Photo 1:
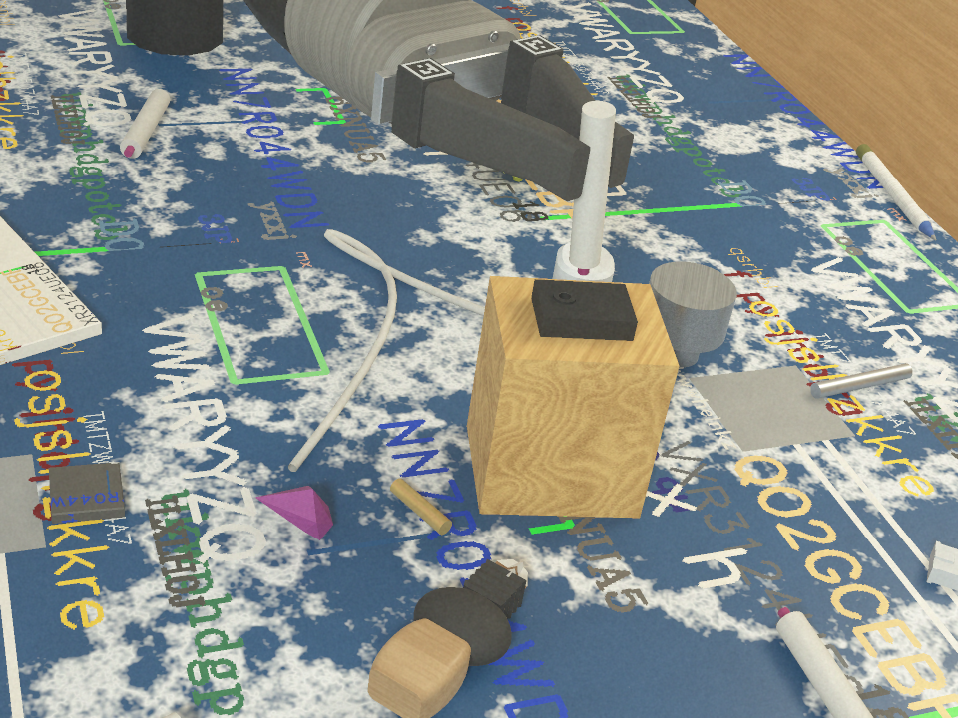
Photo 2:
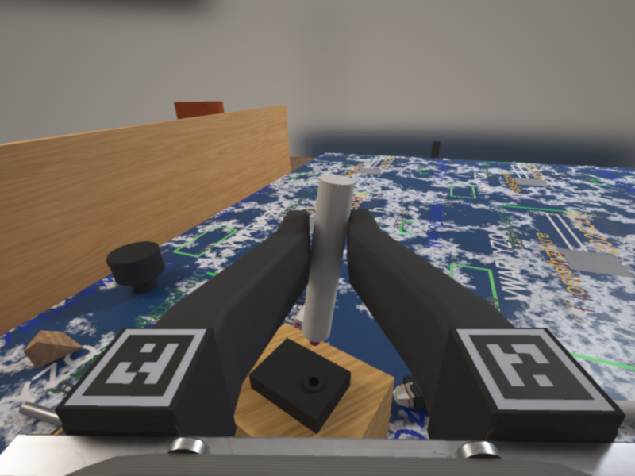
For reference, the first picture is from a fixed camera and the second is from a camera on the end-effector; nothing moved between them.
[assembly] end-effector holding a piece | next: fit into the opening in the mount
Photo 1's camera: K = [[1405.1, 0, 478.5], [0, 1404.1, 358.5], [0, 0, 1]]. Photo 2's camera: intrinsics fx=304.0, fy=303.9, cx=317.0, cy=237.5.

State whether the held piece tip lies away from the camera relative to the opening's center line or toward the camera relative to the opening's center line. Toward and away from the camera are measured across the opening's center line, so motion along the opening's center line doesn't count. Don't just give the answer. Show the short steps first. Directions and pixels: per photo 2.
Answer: Photo 2: tip at (314, 342), opening at (313, 381)
Photo 1: tip at (583, 272), opening at (564, 296)
Let g be the gap along the axis, d the offset away from photo 2's camera, and s the offset to the right in photo 2
s ≈ 1.1 mm
In photo 2 it looks 16.8 mm out along the axis: 0.62 g + 0.79 d = 16.8
In photo 1 it looks 11.2 mm out along the axis: 0.85 g - 0.33 d - 0.42 s = 11.2
Solving: g = 16.8 mm, d = 8.0 mm
Answer: Away

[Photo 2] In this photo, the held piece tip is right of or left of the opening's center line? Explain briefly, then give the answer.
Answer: Tip at (314, 342), opening at (313, 381)
Gap along the axis ≈ 16.9 mm
Pushed straight in, it lands at (315, 367)
Its miss has a component of 2.4 px right
Scale that way ≈ 2.06 px/mm
Offset = 2.4 / 2.06 = 1.2 mm
Answer: Right
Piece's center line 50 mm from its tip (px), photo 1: (592, 172)
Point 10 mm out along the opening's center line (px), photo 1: (568, 276)
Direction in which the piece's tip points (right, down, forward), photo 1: [-0.03, 0.75, 0.66]
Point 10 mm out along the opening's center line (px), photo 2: (313, 366)
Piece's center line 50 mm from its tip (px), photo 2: (327, 249)
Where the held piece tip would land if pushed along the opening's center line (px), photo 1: (576, 305)
